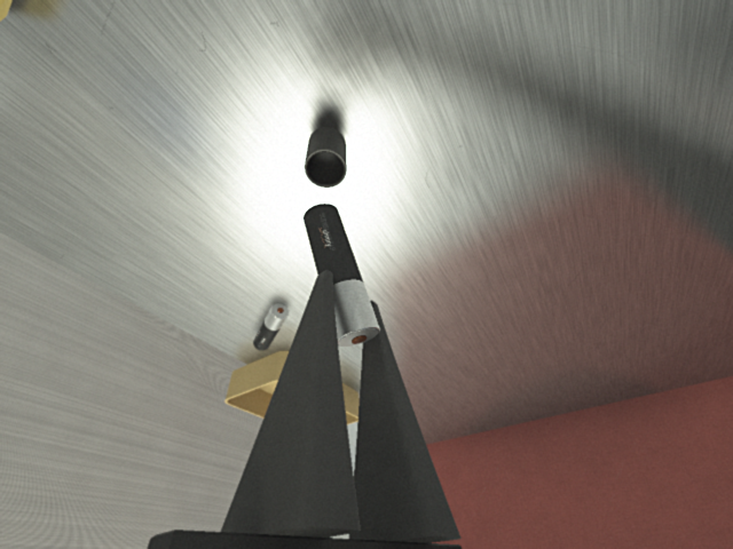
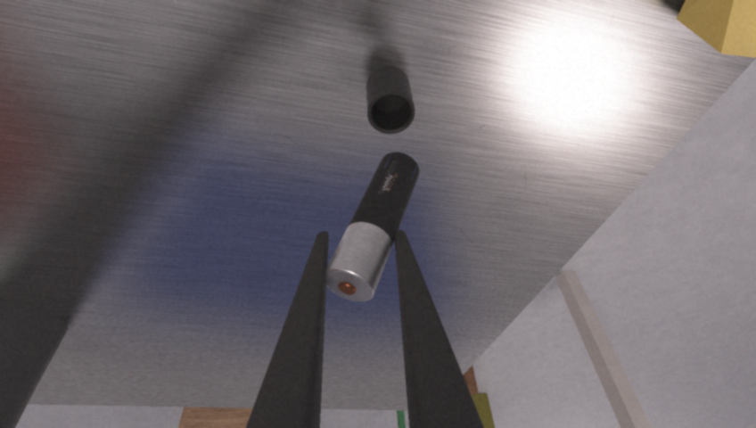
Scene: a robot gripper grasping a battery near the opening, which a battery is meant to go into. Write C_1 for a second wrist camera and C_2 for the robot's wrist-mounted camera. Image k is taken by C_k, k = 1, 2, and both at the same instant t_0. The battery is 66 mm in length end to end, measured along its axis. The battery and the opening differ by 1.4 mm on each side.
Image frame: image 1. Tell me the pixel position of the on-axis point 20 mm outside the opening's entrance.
(324, 188)
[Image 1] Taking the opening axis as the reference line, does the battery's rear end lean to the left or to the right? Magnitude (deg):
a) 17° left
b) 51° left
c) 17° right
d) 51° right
c
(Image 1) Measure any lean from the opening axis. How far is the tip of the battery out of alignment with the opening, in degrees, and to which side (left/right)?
17 degrees, left
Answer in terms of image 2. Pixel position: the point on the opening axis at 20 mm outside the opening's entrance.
(393, 135)
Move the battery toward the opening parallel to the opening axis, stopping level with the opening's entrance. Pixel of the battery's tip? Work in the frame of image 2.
(392, 114)
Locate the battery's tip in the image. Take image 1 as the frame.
(320, 215)
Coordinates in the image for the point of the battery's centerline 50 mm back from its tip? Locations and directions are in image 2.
(362, 253)
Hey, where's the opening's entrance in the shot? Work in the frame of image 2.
(391, 114)
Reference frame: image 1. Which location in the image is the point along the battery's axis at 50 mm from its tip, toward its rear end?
(348, 305)
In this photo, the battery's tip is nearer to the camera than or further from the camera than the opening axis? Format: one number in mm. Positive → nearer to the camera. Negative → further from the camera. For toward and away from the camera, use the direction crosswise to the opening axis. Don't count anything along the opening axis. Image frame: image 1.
1
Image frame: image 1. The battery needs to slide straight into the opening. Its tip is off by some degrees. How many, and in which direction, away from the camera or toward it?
12 degrees, toward the camera.
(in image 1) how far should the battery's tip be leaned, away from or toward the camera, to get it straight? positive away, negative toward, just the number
+12°
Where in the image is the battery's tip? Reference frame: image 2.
(399, 168)
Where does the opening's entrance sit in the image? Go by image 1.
(325, 169)
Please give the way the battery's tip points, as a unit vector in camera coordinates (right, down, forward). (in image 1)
[-0.30, -0.84, 0.46]
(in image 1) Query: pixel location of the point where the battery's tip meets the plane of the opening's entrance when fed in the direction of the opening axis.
(324, 168)
